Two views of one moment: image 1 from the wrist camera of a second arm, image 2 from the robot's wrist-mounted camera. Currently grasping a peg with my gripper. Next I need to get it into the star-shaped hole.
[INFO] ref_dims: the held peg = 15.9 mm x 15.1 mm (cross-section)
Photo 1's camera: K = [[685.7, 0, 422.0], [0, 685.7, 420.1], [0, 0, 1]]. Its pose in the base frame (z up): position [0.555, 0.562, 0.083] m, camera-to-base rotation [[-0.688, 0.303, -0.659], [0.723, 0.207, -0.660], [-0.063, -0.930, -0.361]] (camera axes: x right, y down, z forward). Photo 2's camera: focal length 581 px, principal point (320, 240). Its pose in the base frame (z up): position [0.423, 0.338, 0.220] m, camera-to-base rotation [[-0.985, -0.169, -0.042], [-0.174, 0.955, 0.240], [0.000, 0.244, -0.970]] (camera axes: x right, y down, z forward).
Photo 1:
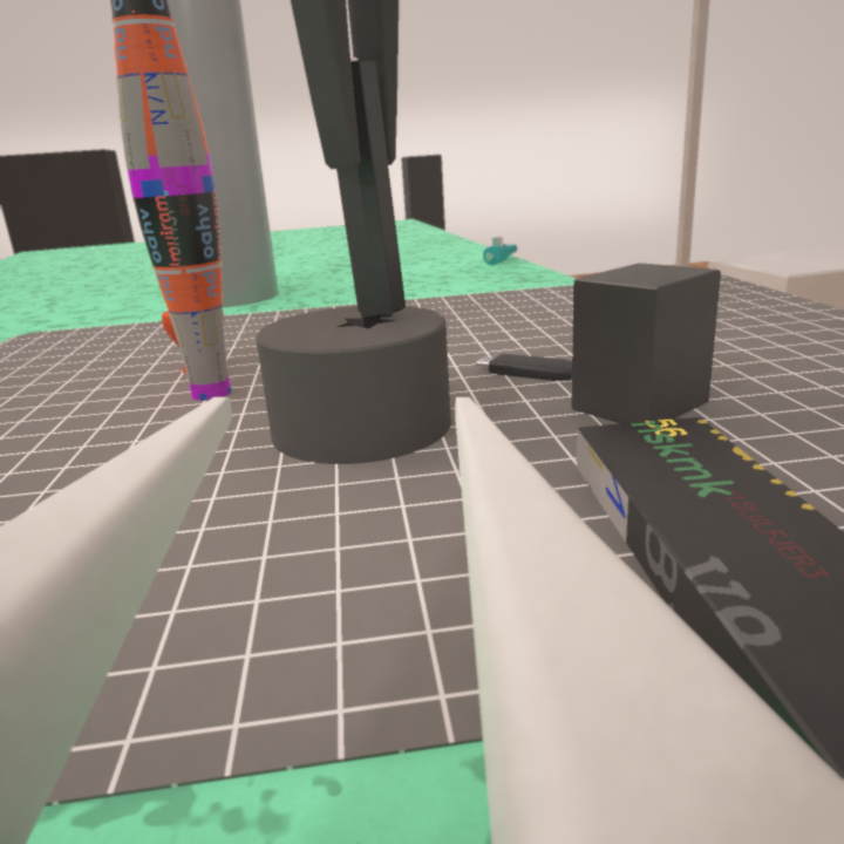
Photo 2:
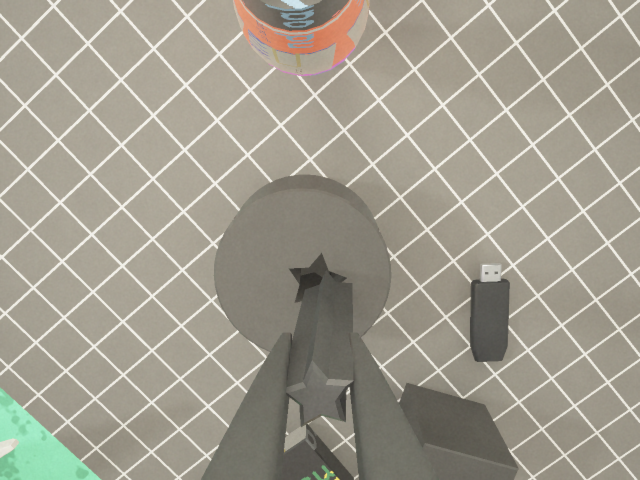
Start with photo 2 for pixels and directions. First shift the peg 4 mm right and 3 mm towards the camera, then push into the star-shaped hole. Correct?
No. That move goes the wrong way. Tilt the peg's back end 2.9° right, pivoting on its tip. Turn it 18.6° clockwise, as seen from its back end. Shift the peg 4 mm left and 3 mm towards the camera. Then push it straight in.
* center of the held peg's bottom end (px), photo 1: (380, 313)
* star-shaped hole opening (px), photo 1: (365, 321)
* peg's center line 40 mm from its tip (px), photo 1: (362, 182)
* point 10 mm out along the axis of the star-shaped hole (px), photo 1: (362, 290)
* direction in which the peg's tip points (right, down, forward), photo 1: [0.11, 0.92, 0.39]
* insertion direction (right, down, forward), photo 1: [0.06, 0.93, 0.36]
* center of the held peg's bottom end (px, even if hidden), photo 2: (329, 293)
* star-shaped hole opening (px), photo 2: (316, 282)
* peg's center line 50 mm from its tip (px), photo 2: (323, 354)
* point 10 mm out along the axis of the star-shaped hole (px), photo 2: (316, 292)
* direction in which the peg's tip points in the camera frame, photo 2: [0.05, -0.22, 0.97]
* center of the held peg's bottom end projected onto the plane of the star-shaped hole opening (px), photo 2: (329, 291)
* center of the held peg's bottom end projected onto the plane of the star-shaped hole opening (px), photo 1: (381, 319)
